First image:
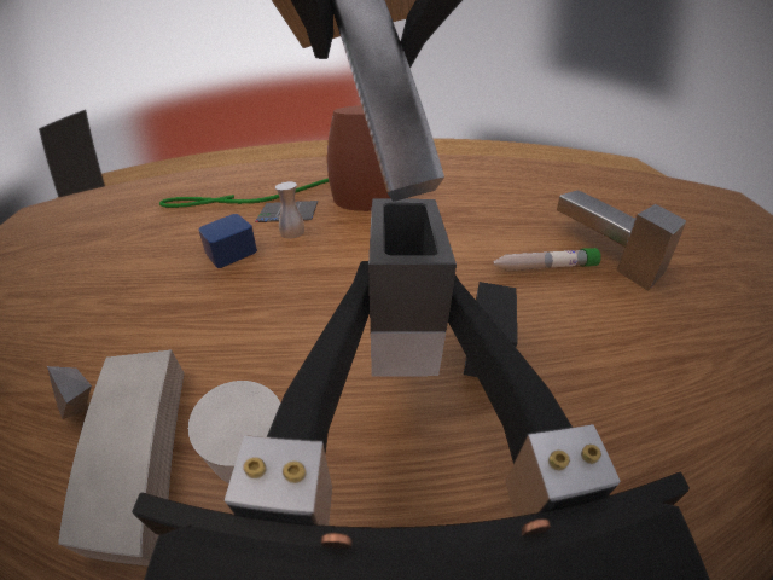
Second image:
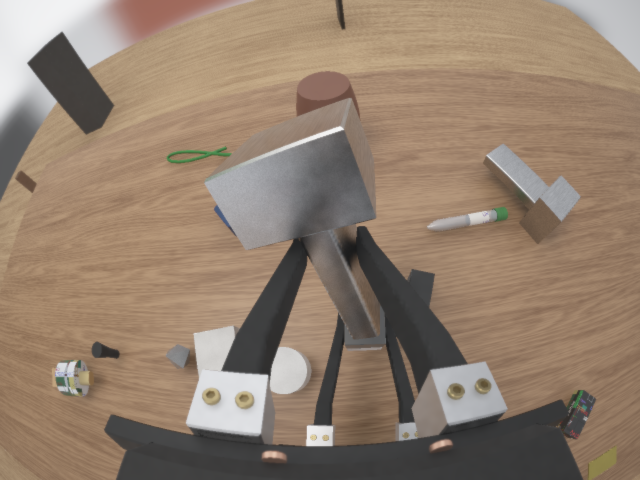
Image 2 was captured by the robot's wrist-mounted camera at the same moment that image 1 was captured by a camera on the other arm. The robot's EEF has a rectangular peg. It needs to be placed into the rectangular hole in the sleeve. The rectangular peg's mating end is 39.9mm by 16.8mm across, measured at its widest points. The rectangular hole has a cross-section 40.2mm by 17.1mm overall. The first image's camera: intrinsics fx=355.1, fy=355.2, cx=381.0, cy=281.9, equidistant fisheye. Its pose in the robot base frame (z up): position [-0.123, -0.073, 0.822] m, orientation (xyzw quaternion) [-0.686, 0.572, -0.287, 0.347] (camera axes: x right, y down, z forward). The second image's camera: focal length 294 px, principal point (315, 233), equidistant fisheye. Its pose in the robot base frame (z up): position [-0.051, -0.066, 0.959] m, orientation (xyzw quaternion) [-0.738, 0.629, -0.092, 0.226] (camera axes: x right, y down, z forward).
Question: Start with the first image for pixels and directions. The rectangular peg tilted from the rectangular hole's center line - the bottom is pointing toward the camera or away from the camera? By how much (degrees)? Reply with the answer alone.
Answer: 27 degrees toward
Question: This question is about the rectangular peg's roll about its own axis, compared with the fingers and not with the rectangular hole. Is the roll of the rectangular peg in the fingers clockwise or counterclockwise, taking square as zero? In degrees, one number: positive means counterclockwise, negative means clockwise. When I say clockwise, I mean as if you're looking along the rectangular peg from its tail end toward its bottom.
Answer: -10
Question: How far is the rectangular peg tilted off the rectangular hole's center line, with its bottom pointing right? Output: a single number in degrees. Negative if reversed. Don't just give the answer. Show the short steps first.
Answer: Bottom at (415, 191)
50 mm back along its center line: (374, 59)
If it were straight, that would be at (420, 35)
The difference has a component of 48.8 px left
At about 3.16 px/mm, that's 48.8 / 3.16 = 15.4 mm
Its tail end leans asin(15.4 / 50) = 18° that way, so its bottom points right
=> 18
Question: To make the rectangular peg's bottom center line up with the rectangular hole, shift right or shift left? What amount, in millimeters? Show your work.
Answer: Bottom at (415, 191), rectangular hole at (407, 225)
Gap along the axis ≈ 16.0 mm
Pushed straight in, it lands at (412, 233)
Its miss has a component of 5.4 px right
Scale that way ≈ 2.8 px/mm
Offset = 5.4 / 2.8 = 1.9 mm
=> 1.9 mm left
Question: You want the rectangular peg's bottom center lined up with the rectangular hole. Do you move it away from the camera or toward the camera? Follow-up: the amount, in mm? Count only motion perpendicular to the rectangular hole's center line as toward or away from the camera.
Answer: 5.9 mm away
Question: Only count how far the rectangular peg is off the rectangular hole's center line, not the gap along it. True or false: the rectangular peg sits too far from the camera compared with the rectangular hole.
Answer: False
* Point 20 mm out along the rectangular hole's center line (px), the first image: (409, 173)
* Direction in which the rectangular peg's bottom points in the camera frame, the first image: [0.27, 0.95, 0.13]
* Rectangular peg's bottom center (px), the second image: (367, 311)
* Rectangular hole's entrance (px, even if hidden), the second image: (364, 307)
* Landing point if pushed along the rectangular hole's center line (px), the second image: (366, 316)
